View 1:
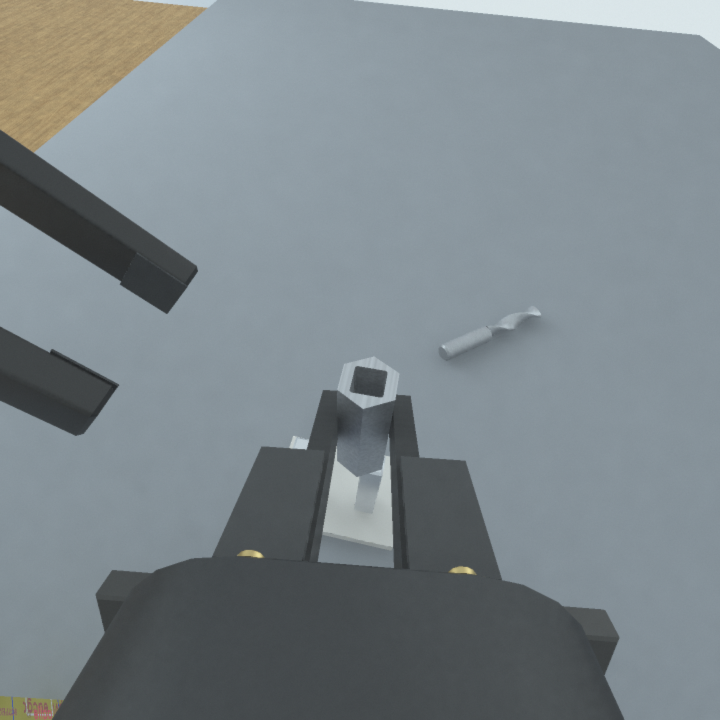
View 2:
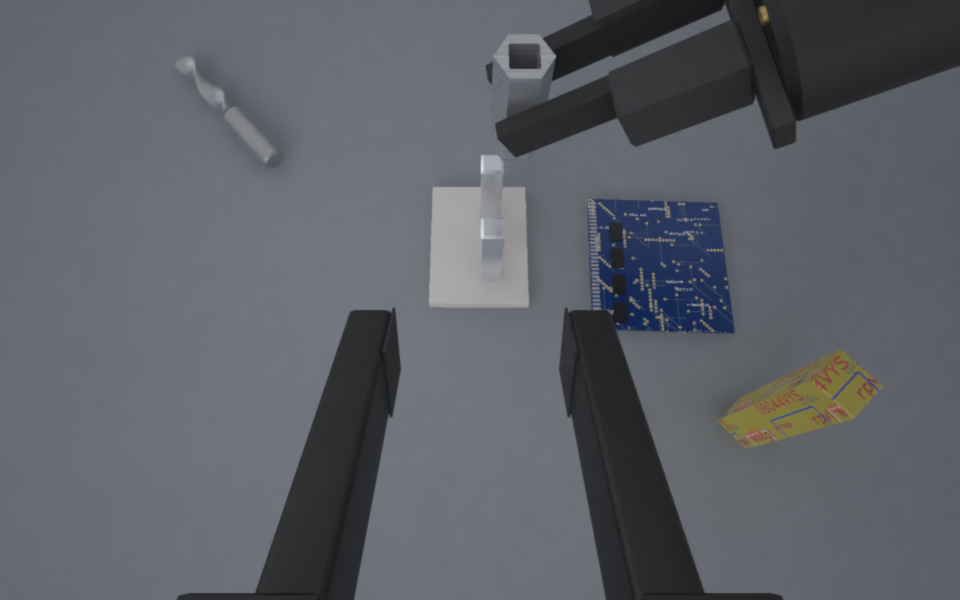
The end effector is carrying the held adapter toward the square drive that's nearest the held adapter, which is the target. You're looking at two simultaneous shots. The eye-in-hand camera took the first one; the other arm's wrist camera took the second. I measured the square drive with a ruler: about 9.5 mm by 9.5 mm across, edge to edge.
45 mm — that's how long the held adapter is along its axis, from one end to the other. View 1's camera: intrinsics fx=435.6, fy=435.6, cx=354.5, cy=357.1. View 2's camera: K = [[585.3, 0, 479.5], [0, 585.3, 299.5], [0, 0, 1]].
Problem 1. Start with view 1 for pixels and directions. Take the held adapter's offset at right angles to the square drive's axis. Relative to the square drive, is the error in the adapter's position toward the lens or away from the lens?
Toward the lens
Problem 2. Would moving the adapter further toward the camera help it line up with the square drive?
No
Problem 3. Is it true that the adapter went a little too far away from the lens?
No
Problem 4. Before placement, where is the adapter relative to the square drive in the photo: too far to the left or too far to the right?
It's too far to the left.
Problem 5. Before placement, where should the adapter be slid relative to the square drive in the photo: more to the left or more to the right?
It should be slid more to the right.
